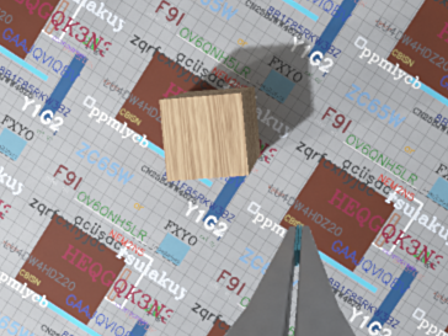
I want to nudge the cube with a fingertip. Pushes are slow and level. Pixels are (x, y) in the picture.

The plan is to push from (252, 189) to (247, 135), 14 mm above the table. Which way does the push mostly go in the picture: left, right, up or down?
up

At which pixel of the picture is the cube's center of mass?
(214, 129)

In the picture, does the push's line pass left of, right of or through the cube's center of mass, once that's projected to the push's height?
Right of it

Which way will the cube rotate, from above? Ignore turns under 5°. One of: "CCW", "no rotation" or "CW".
CCW
